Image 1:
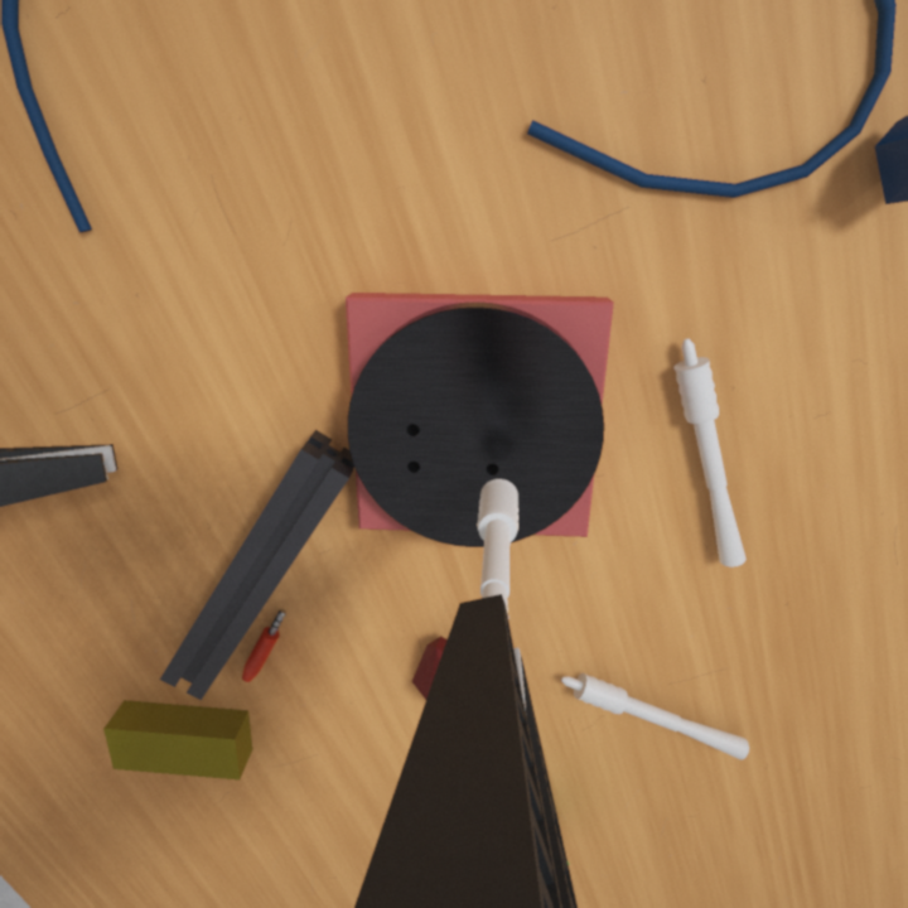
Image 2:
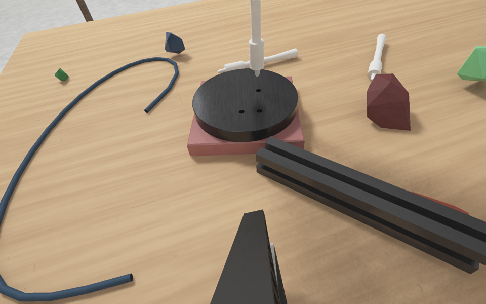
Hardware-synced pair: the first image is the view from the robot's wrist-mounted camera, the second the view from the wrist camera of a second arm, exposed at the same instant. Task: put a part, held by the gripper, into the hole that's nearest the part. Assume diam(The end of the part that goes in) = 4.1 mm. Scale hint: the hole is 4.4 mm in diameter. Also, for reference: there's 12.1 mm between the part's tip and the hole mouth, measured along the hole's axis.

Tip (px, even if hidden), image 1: (499, 483)
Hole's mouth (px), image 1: (492, 469)
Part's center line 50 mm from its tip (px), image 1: (495, 571)
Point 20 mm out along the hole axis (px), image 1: (492, 495)
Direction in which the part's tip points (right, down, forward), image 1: [0.09, -0.40, 0.91]
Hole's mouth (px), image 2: (258, 90)
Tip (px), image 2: (257, 76)
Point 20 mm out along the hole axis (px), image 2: (257, 68)
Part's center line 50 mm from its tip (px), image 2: (255, 11)
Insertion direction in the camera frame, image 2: [0.07, 0.68, 0.73]
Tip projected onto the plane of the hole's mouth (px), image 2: (257, 88)
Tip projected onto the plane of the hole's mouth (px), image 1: (499, 468)
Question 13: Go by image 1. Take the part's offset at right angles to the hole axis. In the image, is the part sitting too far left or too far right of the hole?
Right
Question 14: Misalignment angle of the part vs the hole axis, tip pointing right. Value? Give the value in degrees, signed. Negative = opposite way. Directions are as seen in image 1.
2
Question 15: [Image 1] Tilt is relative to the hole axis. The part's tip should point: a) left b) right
a
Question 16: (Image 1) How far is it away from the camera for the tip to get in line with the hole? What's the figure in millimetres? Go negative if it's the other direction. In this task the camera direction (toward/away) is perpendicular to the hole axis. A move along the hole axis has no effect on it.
0.5
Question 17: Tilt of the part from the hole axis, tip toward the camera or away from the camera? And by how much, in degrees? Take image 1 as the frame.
0°
